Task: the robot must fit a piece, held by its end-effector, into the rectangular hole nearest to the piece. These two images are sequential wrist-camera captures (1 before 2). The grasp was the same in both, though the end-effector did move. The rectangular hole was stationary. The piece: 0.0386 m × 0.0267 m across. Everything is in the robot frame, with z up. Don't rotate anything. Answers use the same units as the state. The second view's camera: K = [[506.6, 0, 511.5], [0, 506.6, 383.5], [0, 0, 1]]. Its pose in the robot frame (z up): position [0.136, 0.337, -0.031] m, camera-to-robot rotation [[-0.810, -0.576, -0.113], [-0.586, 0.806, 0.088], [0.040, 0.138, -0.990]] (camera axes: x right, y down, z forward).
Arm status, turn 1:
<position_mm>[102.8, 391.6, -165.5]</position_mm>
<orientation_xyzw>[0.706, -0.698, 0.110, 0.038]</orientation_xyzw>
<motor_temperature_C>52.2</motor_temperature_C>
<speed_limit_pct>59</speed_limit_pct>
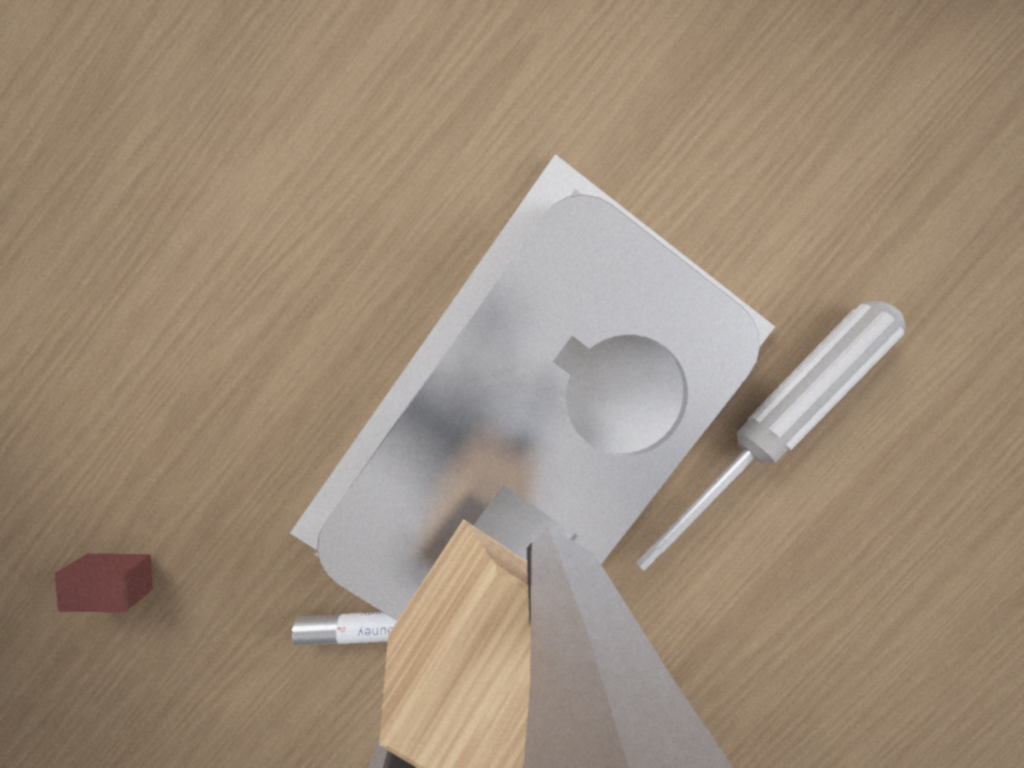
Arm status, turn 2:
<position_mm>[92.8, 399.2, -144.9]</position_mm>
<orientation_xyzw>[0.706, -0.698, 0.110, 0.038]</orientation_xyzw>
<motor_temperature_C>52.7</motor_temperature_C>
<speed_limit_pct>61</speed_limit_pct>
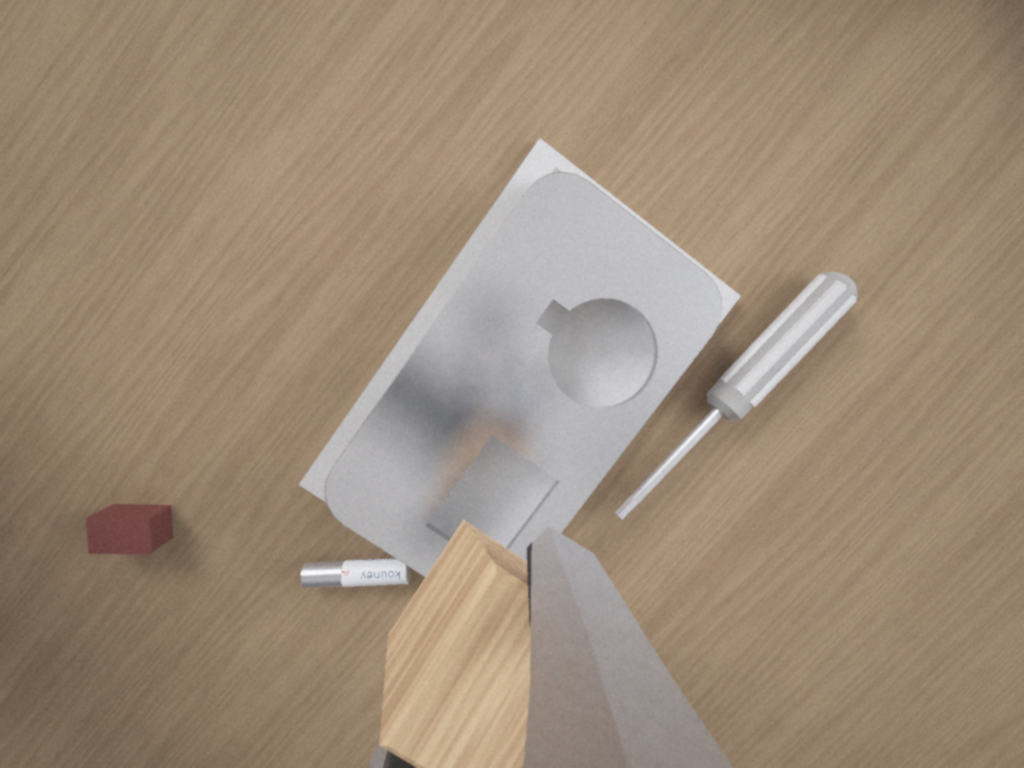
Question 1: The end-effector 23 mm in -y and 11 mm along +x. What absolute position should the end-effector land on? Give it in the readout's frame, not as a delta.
[103.8, 376.2, -144.9]

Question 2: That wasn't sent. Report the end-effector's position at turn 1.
[102.8, 391.6, -165.5]
